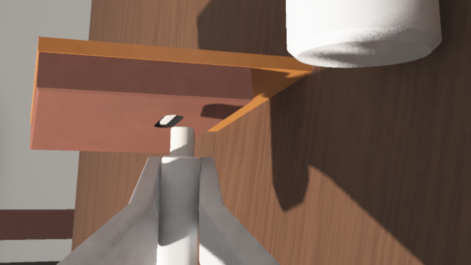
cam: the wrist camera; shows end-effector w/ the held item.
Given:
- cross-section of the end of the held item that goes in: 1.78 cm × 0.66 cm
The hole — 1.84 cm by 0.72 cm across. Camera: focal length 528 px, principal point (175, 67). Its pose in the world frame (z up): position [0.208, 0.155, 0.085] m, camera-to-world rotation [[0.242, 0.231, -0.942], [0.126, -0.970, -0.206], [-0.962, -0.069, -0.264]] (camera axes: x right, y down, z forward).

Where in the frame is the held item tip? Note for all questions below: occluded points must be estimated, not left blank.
(183, 130)
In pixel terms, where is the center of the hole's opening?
(168, 121)
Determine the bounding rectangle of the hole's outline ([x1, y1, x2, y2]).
[153, 115, 184, 127]
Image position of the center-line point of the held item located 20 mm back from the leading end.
(180, 199)
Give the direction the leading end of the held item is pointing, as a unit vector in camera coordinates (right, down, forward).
[0.04, -0.97, 0.26]
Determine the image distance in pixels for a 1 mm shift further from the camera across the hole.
0.7
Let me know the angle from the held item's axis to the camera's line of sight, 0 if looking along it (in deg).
82
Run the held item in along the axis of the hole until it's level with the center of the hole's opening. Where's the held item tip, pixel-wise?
(182, 107)
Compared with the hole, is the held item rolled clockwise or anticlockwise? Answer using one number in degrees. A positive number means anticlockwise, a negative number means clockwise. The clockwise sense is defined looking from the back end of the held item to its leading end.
19
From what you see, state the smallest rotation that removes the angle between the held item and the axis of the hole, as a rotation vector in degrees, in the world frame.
[2, 1, 5]
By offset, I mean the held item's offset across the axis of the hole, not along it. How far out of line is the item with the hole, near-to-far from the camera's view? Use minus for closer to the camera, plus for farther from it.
-17.7 mm
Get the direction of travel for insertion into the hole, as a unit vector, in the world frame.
[-0.54, 0.84, 0.00]
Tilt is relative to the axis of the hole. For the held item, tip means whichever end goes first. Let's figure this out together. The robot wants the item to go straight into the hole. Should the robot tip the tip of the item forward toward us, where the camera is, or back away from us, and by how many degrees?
Back away from us, 5 degrees.
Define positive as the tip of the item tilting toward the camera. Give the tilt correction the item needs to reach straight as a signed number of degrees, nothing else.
-5
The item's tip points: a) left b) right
b
